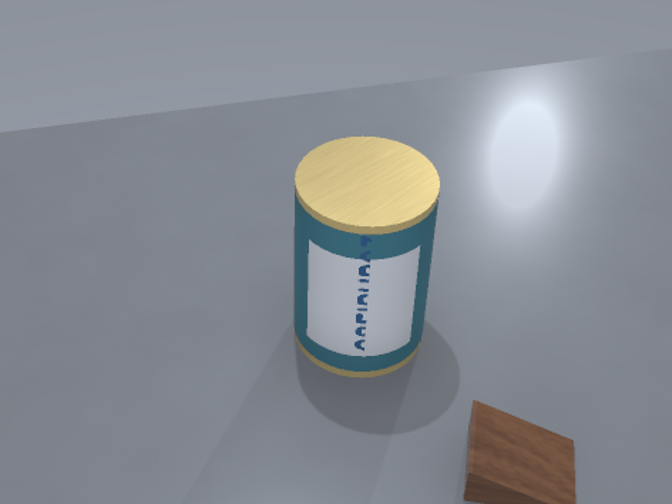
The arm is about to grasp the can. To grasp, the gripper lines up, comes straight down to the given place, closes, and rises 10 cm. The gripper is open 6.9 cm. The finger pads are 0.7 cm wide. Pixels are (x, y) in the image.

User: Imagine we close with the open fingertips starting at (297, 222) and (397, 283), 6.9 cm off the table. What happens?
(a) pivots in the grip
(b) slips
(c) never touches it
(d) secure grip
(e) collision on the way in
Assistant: e
